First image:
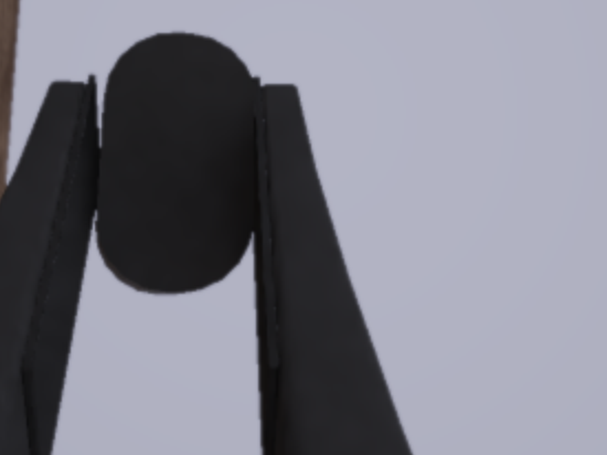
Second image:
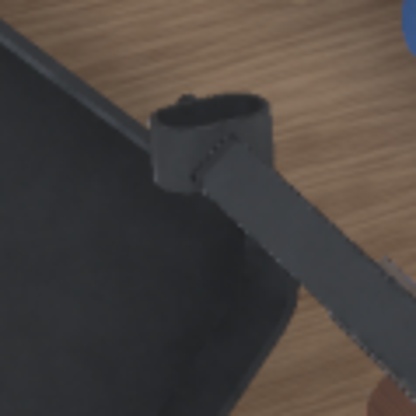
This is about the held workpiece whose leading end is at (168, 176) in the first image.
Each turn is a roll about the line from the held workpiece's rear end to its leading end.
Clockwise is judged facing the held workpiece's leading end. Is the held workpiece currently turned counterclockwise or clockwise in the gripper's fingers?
counterclockwise
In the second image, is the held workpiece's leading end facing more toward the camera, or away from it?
toward
